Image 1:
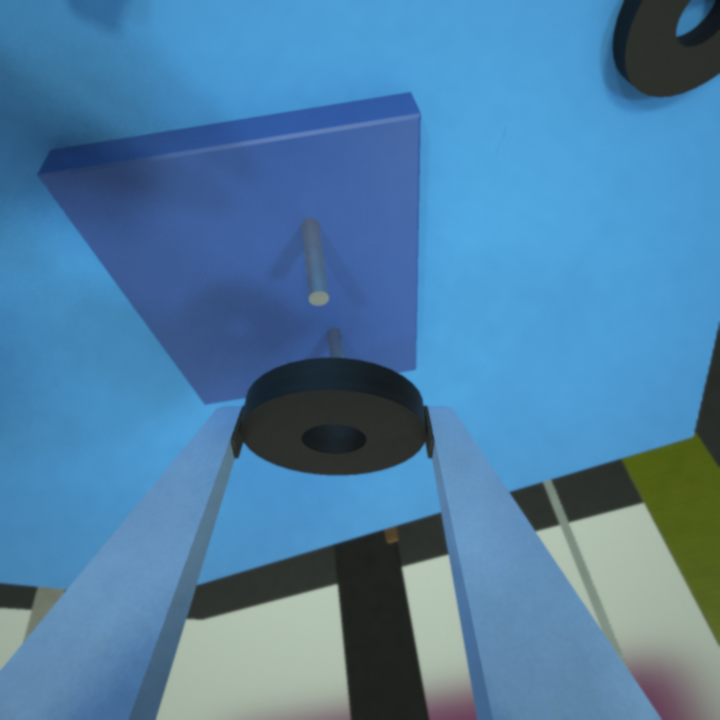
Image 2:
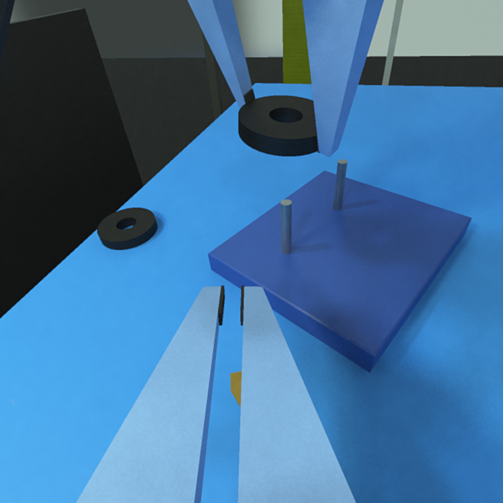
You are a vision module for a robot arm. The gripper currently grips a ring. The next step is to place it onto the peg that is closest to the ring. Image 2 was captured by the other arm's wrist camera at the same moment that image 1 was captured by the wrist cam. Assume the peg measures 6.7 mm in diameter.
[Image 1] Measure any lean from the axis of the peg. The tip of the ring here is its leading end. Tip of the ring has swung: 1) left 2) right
2
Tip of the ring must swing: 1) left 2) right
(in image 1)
1
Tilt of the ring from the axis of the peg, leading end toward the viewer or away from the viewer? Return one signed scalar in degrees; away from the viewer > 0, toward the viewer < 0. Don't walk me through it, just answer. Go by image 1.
-0.1
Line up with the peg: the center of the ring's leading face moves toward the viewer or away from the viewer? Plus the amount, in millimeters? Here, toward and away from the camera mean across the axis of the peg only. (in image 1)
0.1 mm toward
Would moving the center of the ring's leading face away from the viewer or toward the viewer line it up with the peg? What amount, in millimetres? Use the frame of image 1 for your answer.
0.1 mm toward
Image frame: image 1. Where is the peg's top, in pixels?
x=318, y=298
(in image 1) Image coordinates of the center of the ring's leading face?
x=335, y=409
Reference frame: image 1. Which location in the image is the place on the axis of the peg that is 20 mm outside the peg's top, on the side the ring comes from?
x=324, y=344
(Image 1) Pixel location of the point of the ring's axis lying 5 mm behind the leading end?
x=334, y=425
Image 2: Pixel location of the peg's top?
x=286, y=202
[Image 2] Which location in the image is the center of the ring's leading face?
x=284, y=132
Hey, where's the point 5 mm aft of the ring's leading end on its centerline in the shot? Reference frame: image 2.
x=285, y=123
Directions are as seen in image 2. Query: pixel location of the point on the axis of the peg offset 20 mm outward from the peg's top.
x=285, y=172
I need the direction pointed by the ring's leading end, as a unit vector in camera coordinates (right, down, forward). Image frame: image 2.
[-0.02, 0.68, 0.73]
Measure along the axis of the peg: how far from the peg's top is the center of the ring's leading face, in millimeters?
43.2 mm
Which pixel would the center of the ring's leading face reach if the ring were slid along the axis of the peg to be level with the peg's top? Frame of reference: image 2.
x=285, y=201
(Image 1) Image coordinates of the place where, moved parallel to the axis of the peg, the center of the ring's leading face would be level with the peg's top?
x=321, y=298
